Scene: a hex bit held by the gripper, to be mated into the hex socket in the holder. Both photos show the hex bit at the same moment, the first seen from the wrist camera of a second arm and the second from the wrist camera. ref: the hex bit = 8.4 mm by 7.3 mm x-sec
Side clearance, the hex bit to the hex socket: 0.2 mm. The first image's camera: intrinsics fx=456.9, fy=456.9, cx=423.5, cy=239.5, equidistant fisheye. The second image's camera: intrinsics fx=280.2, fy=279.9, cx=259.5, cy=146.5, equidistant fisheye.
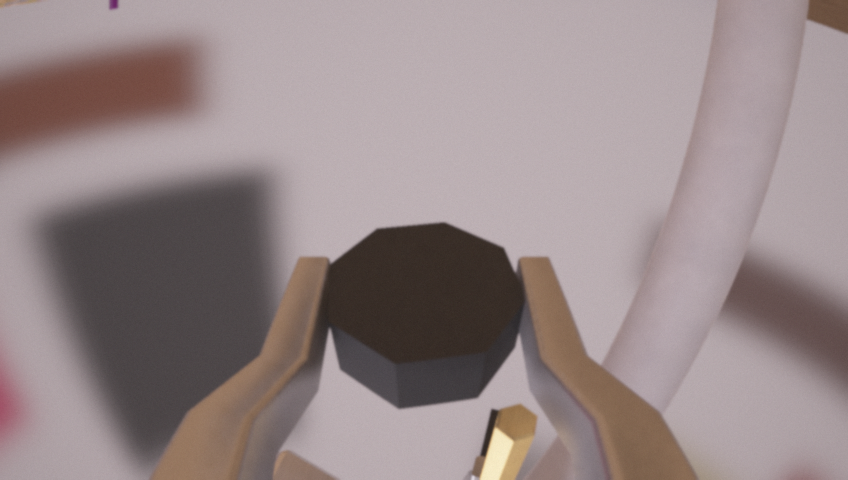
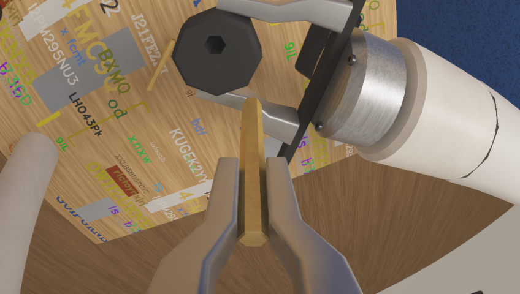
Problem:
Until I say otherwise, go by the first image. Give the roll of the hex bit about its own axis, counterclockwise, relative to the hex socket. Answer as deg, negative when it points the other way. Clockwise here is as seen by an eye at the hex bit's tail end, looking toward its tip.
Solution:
2.6
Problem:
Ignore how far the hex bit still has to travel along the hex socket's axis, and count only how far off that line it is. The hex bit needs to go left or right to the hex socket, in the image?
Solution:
Left
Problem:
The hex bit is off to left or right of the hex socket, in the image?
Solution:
Right
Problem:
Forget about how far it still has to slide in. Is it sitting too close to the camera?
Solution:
Yes
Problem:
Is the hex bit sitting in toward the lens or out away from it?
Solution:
in
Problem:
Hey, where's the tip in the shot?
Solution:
[517, 420]
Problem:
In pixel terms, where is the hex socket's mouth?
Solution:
[398, 332]
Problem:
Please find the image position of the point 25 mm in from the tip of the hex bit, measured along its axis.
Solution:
[498, 471]
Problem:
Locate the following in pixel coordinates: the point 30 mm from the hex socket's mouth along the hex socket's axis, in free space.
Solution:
[402, 404]
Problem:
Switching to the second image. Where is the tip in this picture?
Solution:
[251, 104]
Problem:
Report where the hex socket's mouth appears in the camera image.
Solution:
[215, 45]
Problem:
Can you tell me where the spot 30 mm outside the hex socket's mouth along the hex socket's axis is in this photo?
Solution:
[203, 77]
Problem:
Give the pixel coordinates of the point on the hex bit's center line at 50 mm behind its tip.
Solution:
[252, 191]
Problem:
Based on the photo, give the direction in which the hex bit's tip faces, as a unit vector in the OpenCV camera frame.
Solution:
[-0.03, -0.64, 0.77]
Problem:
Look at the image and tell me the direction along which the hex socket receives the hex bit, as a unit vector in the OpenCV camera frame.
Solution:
[-0.03, -0.64, 0.77]
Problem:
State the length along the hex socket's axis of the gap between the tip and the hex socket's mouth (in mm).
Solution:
0 mm
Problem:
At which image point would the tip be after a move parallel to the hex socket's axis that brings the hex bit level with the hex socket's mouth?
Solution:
[251, 104]
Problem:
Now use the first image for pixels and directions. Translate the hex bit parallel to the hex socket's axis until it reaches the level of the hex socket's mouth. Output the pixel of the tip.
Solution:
[517, 420]
